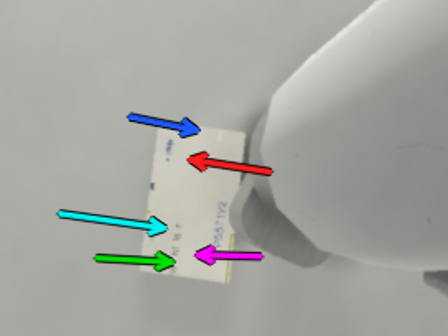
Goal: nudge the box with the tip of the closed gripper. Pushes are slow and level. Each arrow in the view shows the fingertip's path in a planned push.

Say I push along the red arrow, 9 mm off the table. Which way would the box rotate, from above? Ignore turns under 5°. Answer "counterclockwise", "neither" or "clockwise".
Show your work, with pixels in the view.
The push goes from (269, 171) to (191, 159).
In the view, it goes mostly left.
The center of mass is at (192, 200).
The push's line passes above the center of mass.
Pushing left, above the center of mass, turns it counterclockwise.
Answer: counterclockwise
